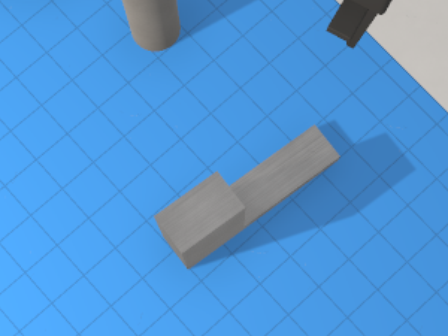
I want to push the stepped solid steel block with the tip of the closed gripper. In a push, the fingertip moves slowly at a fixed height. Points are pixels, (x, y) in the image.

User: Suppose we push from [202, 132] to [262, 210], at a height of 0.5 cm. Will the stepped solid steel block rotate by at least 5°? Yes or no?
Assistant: Yes
